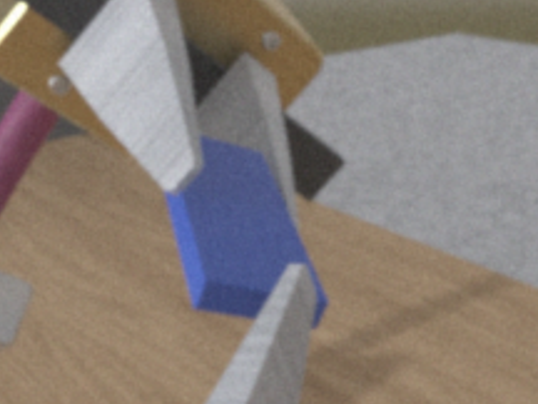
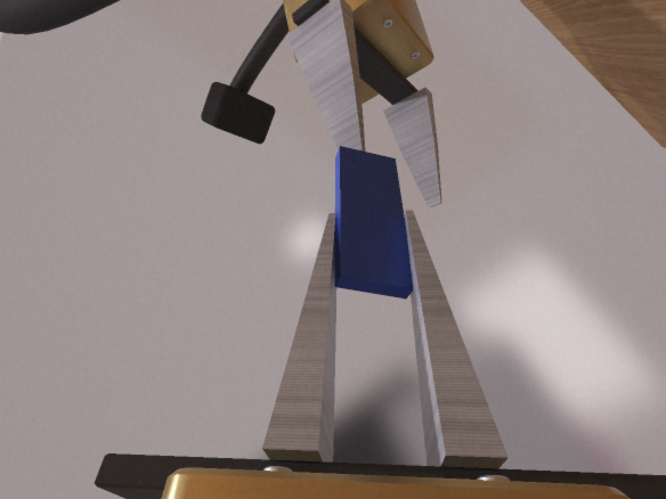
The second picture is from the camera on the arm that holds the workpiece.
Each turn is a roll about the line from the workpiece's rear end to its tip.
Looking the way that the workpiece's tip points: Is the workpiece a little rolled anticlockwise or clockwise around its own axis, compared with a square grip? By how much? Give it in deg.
Clockwise, 21°

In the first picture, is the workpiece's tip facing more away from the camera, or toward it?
Toward
